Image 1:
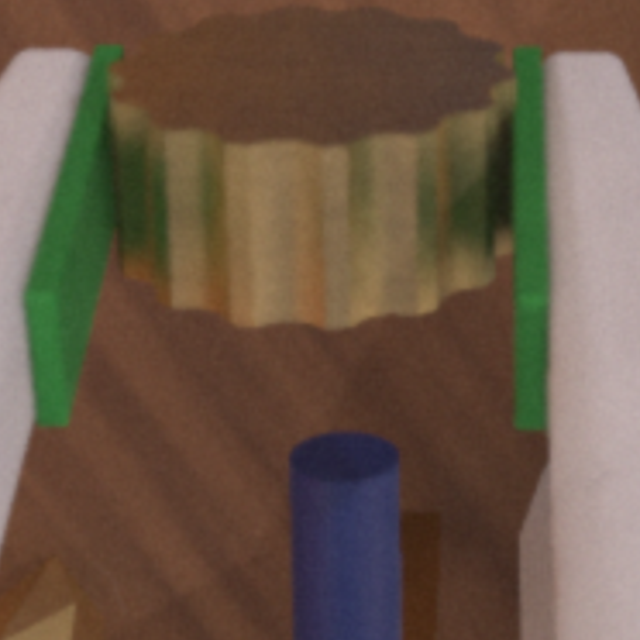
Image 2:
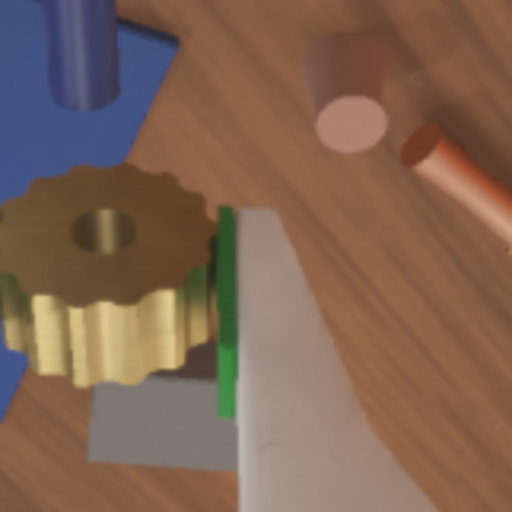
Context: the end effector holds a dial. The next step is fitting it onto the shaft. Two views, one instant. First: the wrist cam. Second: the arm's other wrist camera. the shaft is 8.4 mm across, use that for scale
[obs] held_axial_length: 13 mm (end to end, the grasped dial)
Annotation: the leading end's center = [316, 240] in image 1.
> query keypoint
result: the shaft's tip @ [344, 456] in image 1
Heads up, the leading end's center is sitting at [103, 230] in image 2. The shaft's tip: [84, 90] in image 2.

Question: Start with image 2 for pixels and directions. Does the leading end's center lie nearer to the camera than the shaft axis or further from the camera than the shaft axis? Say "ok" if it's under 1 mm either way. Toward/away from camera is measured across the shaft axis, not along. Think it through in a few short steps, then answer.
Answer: Image 2: leading end at [103, 230], shaft at [84, 90]
Image 1: leading end at [316, 240], shaft at [344, 456]
Let g be the gap along the axis, d the offset away from image 2's camera, and s the offset to the right in image 2
s ≈ 1.2 mm
In image 2 it looks 17.7 mm out along the axis: 0.81 g - 0.59 d = 17.7
In image 1 it looks 15.4 mm out along the axis: 0.89 g + 0.45 d + 0.07 s = 15.4
Solving: g = 19.1 mm, d = -3.8 mm
So: nearer
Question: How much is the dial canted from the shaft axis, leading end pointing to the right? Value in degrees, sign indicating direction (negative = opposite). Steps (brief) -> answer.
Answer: Leading end at [103, 230]
10 mm back along its center line: [106, 290]
If it were straight, that would be at [106, 288]
The difference has a component of 0.0 px to the right
At about 7.71 px/mm, that's 0.0 / 7.71 = 0.0 mm
Its rear end leans asin(0.0 / 10) = 0° that way
So: 0
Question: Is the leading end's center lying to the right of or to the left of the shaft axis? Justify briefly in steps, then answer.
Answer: Leading end at [103, 230], shaft at [84, 90]
Gap along the axis ≈ 19.1 mm
Pushed straight on, it lands at [96, 108]
Its miss has a component of 10.5 px to the right
Scale that way ≈ 8.52 px/mm
Offset = 10.5 / 8.52 = 1.2 mm
So: right
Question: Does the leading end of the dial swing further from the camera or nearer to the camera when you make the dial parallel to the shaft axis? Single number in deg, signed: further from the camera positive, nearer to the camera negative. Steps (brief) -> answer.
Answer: Leading end at [103, 230]
10 mm back along its center line: [106, 290]
If it were straight, that would be at [106, 288]
The difference has a component of 2.0 px nearer to the camera
At about 5.37 px/mm, that's 2.0 / 5.37 = 0.4 mm
Its rear end leans asin(0.4 / 10) = 2° that way, so its leading end points further from the camera
So: -2
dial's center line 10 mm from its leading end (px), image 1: [312, 111]
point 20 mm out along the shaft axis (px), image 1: [340, 210]
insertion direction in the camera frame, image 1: [0.00, 0.96, 0.29]
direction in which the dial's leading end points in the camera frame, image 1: [0.00, 0.95, 0.33]
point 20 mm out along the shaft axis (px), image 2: [92, 217]
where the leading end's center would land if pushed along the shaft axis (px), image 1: [320, 478]
